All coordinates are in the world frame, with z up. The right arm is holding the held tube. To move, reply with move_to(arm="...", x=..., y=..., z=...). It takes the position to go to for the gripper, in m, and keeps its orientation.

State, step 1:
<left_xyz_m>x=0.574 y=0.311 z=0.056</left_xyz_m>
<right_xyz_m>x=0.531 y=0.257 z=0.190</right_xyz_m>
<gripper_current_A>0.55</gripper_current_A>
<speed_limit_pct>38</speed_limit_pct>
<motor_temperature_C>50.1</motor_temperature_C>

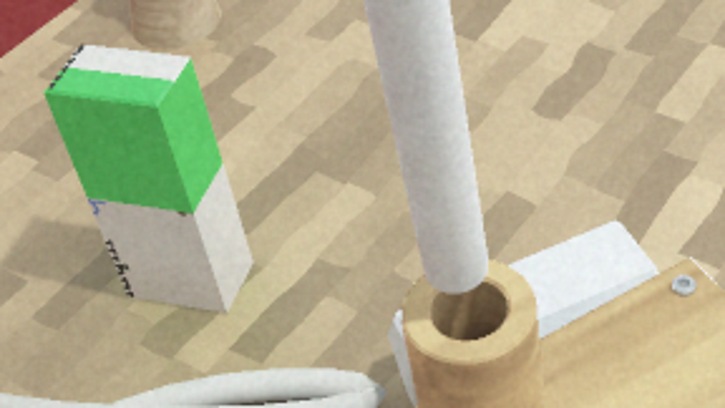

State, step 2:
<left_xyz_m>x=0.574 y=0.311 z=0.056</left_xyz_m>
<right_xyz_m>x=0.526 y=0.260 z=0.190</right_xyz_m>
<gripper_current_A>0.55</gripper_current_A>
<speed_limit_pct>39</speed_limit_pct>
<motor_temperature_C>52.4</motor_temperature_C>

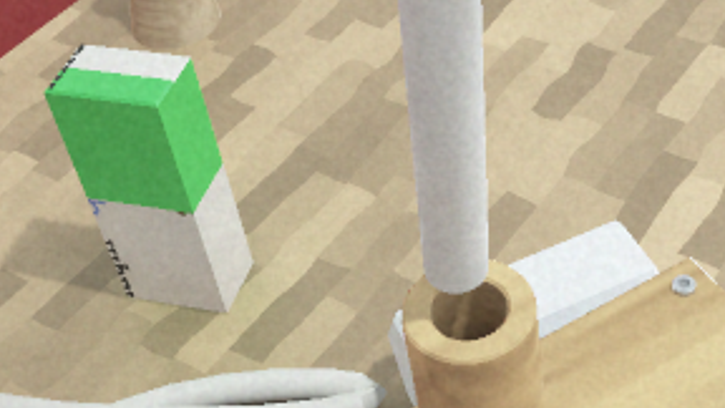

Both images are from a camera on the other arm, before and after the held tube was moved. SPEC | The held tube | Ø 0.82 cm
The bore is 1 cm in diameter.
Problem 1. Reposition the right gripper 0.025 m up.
move_to(arm="right", x=0.526, y=0.260, z=0.215)
